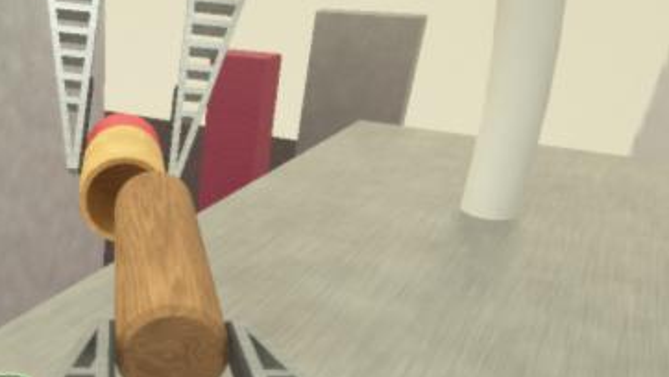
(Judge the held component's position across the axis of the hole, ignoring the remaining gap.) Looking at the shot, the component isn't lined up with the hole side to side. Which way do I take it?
Left
